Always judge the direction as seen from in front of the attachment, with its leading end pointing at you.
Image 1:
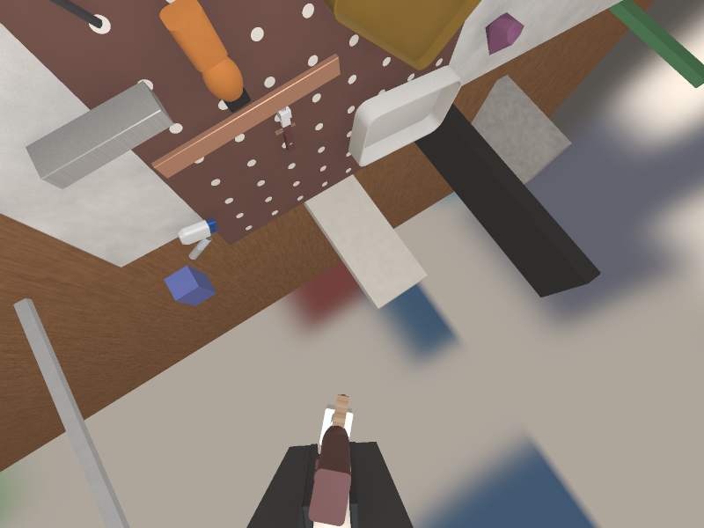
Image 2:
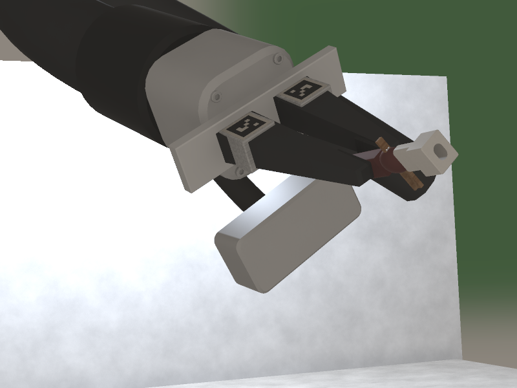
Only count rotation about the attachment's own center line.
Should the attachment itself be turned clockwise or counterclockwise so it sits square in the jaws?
Clockwise
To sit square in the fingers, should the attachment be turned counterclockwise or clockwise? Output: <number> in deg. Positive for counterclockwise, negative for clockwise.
-13
